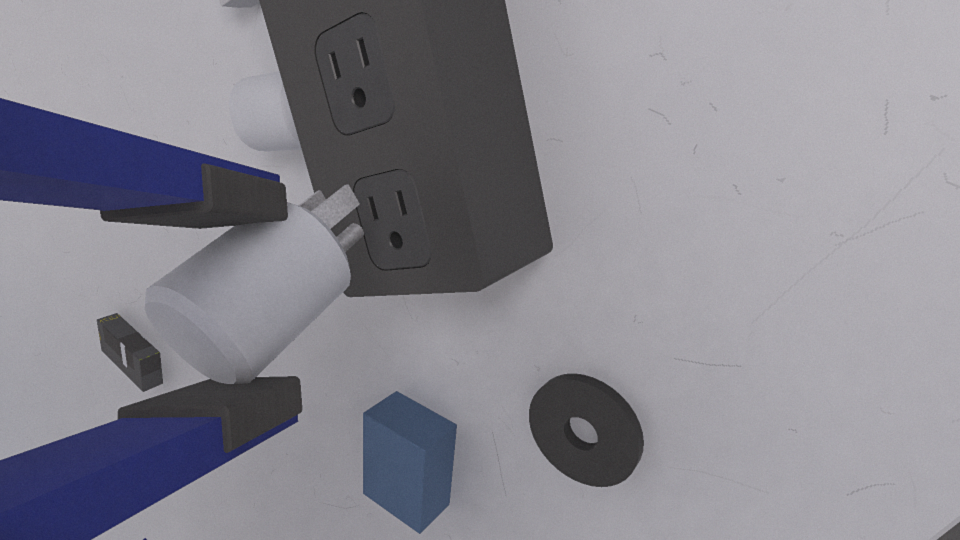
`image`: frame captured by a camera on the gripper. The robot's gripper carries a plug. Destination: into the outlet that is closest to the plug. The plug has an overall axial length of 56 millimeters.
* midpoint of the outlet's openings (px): (390, 222)
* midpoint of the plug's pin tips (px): (348, 212)
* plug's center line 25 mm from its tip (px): (287, 263)
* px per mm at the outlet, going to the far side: 2.2
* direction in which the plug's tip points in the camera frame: [0.49, -0.61, 0.62]
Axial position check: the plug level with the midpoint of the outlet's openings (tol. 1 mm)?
no
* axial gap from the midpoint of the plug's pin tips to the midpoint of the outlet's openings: 14 mm
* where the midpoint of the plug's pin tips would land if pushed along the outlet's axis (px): (383, 202)
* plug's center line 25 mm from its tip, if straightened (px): (273, 232)
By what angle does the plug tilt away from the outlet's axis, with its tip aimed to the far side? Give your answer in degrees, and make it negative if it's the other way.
-3
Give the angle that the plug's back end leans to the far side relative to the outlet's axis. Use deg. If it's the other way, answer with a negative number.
3
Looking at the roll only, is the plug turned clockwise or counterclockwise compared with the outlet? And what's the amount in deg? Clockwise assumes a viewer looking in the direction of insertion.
1 degree clockwise
